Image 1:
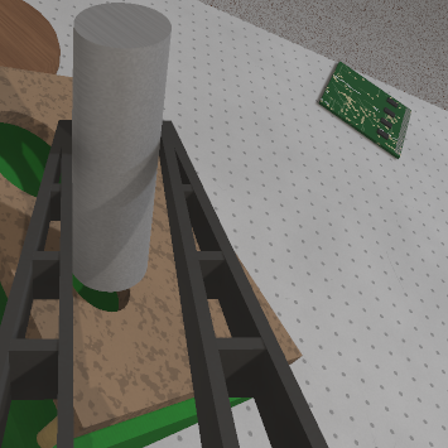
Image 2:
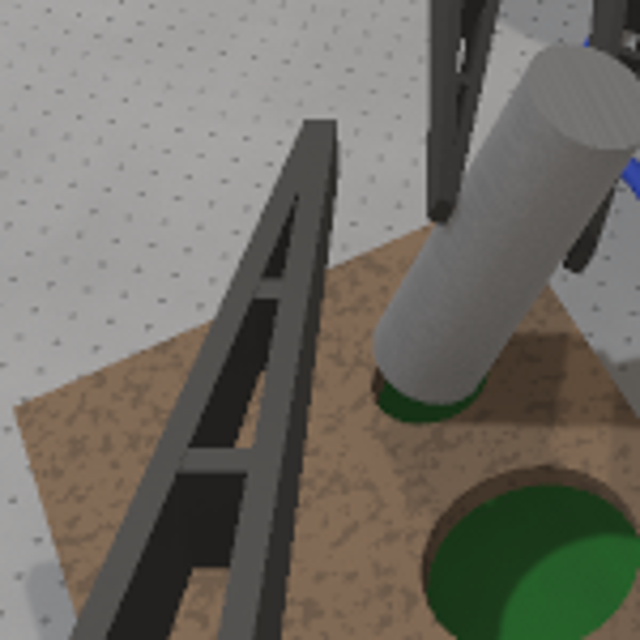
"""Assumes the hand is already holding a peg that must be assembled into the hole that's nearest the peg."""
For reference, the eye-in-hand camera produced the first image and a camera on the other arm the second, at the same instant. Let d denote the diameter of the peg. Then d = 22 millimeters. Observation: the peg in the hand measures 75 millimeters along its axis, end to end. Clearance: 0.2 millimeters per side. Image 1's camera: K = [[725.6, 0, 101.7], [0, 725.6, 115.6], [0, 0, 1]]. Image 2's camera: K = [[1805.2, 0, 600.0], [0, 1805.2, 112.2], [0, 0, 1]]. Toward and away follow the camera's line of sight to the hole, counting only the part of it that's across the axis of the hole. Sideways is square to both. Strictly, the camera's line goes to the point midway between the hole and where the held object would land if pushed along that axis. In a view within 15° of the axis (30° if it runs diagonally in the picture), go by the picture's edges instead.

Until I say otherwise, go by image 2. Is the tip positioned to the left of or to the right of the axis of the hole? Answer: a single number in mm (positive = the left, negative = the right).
-1.1

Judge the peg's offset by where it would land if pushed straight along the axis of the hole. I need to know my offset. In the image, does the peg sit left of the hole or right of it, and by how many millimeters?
Right of it, 1.1 mm

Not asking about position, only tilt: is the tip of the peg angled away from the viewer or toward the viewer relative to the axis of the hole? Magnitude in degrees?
away, 15°

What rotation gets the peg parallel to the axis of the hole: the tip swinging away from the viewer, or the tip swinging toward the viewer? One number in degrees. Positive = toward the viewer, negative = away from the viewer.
15

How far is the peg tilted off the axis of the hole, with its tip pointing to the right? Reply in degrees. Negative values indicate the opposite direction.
-29

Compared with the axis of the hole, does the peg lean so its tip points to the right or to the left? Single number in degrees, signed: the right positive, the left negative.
-29
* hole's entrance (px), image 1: (98, 277)
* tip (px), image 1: (108, 262)
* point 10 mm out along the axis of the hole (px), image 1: (118, 257)
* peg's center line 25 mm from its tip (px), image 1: (112, 195)
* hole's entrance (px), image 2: (429, 377)
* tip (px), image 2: (428, 353)
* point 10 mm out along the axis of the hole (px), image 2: (418, 342)
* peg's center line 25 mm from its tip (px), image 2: (476, 276)
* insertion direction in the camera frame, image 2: [0.14, 0.74, 0.66]
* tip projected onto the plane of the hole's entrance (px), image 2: (436, 377)
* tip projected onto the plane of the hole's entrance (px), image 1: (94, 276)
